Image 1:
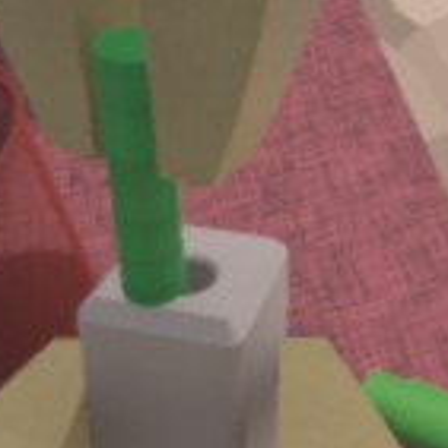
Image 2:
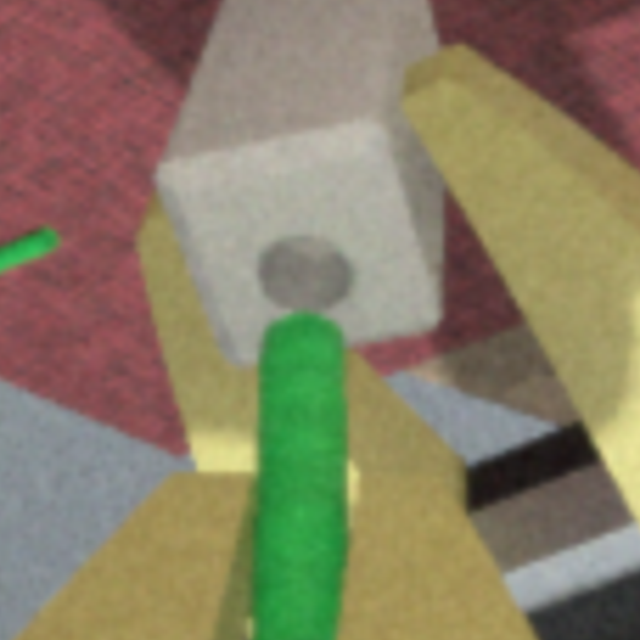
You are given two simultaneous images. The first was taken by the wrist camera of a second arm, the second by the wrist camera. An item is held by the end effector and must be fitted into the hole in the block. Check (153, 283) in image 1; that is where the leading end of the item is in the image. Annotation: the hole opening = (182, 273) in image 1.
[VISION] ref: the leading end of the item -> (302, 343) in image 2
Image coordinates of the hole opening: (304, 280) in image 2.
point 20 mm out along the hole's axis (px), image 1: (175, 106)
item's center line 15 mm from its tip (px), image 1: (143, 169)
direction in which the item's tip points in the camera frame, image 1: [-0.03, 0.84, 0.54]
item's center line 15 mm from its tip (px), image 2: (301, 495)
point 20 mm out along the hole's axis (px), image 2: (272, 449)
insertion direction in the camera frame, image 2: [0.01, -0.44, 0.90]
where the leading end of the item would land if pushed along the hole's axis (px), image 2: (304, 331)
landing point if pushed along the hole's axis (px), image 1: (154, 296)

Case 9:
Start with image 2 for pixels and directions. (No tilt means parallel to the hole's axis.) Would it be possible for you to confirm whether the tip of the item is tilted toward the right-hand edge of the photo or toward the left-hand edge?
It is tilted toward the left-hand edge.

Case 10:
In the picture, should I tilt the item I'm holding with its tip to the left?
No

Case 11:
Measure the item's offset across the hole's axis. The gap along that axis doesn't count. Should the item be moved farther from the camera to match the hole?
No

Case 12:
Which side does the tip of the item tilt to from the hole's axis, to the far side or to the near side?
near side

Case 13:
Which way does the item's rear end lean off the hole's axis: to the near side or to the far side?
far side

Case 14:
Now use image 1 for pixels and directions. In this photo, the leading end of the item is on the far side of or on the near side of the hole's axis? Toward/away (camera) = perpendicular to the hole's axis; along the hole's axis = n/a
near side

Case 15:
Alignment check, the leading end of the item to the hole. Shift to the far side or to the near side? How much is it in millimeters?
4 mm to the far side

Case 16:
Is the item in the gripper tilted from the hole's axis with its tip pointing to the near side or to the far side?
far side
